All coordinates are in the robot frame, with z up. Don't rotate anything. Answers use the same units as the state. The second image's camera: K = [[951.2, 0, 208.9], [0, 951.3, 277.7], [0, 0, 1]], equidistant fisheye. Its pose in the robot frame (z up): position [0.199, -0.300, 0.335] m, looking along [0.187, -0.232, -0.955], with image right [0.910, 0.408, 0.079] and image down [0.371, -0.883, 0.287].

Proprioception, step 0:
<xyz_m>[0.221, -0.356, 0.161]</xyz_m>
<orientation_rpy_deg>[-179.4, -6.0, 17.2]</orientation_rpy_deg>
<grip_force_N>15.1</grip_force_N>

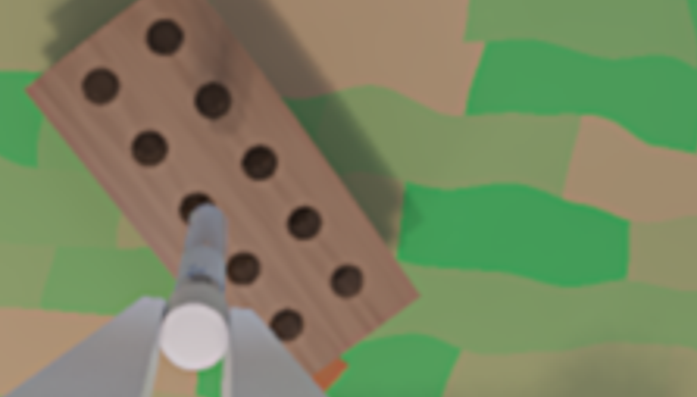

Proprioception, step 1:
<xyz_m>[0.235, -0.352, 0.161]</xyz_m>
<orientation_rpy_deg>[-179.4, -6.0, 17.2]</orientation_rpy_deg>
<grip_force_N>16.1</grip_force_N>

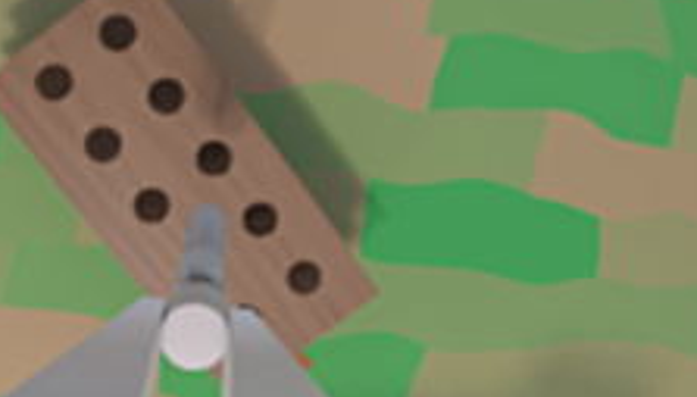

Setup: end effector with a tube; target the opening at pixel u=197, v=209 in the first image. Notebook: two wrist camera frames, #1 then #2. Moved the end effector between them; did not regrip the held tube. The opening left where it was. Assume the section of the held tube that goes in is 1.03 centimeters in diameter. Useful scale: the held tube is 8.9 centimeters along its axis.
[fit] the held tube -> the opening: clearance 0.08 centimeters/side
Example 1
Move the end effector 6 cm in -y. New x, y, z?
[0.235, -0.412, 0.161]

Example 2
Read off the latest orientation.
[-179.4, -6.0, 17.2]

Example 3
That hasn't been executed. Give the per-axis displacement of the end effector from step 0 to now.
[0.014, 0.004, 0.000]
